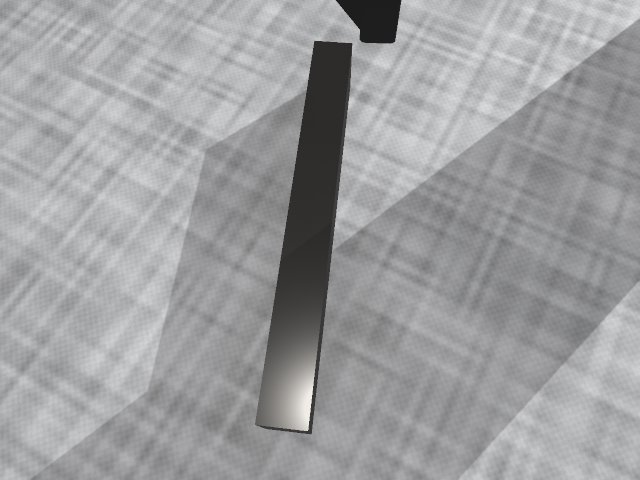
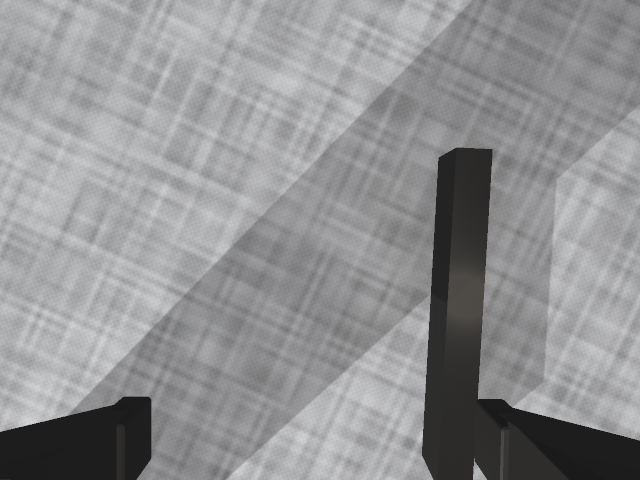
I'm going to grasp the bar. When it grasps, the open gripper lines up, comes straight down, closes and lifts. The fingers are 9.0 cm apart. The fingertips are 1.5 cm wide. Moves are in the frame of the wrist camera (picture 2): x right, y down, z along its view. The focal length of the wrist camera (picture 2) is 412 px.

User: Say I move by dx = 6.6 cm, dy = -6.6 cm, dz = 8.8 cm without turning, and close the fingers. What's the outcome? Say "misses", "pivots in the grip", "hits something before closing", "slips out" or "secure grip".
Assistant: secure grip
